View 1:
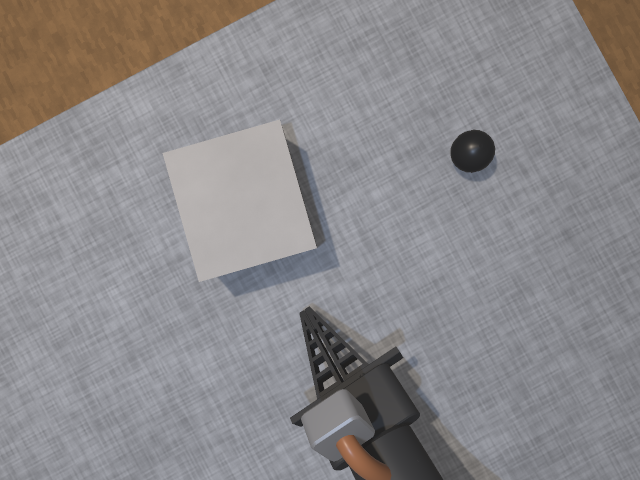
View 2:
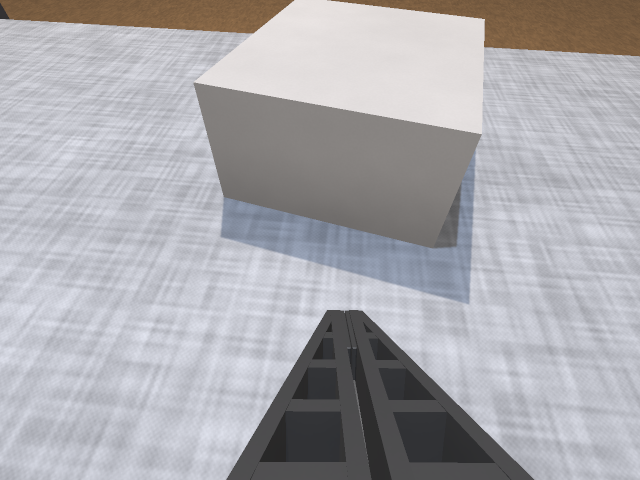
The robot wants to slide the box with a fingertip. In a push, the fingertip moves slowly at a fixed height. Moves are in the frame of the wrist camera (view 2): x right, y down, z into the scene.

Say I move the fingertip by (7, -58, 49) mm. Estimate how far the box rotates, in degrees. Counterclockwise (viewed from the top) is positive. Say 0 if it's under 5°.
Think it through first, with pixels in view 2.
The push goes from (344, 323) to (352, 179).
In view 2, it goes mostly up.
The center of mass is at (356, 106). Projected to the push's height, it's at (354, 130).
The push's line passes through the center of mass.
Pushing up, through the center of mass, slides it with almost no turn.
Answer: 0

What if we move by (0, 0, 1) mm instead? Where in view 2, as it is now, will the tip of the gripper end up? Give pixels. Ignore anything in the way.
(344, 323)

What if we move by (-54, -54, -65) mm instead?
(15, 69)

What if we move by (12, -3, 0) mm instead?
(380, 315)
